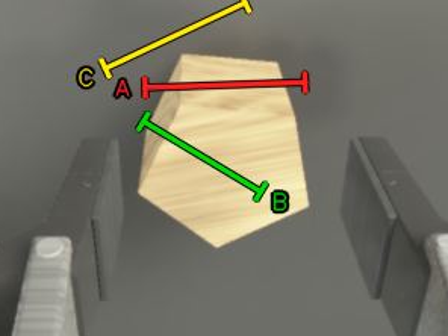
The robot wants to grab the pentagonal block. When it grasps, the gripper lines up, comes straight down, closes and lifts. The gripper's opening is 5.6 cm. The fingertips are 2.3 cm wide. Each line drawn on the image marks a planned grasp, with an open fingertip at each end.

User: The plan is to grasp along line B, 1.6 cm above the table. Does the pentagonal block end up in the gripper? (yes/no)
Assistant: yes
